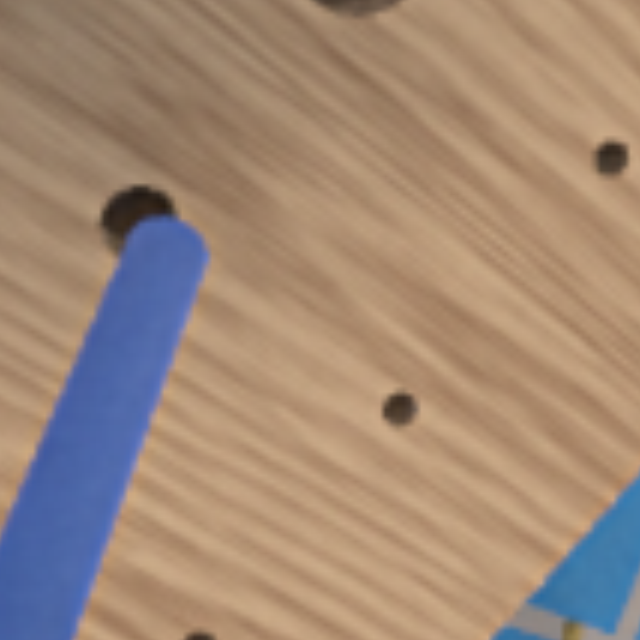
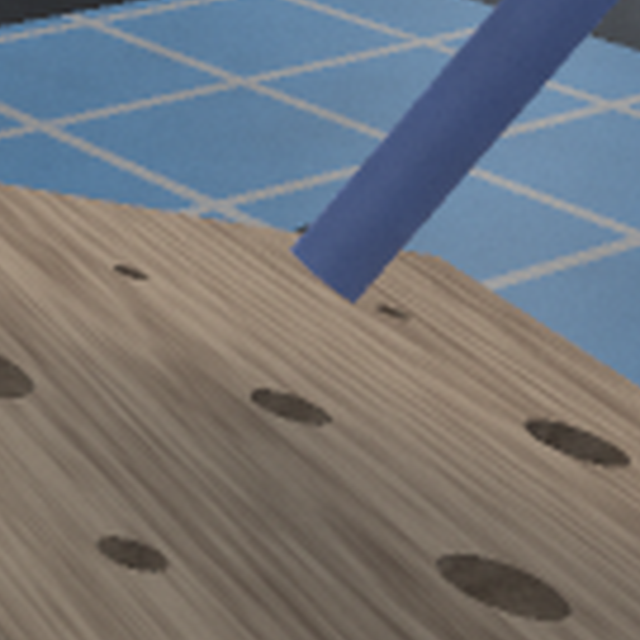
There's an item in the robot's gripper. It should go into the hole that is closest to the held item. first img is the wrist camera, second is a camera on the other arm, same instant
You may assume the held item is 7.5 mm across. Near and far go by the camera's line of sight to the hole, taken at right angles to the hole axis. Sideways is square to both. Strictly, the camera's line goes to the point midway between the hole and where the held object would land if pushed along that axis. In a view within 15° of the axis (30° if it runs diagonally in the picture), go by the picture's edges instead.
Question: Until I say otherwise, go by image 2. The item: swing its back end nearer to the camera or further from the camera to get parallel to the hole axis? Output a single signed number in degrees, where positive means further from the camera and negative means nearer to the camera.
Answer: -7
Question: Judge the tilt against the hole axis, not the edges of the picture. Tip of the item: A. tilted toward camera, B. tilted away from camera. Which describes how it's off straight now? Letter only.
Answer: A
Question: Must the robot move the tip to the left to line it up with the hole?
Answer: no
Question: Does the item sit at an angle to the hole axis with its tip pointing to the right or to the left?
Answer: left
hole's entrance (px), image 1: (139, 224)
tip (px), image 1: (167, 253)
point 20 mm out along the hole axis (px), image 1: (164, 289)
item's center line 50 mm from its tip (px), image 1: (25, 612)
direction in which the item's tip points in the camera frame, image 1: [0.20, -0.67, 0.71]
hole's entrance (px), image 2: (290, 407)
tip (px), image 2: (322, 276)
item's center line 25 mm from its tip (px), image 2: (518, 47)
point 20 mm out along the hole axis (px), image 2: (367, 199)
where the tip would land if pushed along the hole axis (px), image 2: (275, 404)
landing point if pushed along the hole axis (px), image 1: (151, 214)
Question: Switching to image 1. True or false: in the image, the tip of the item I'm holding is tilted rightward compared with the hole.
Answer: True
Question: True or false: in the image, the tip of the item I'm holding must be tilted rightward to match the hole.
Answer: False
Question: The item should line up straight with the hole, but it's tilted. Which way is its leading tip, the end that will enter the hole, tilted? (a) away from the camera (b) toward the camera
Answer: b
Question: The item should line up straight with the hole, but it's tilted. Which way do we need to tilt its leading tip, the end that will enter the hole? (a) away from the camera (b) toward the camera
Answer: a
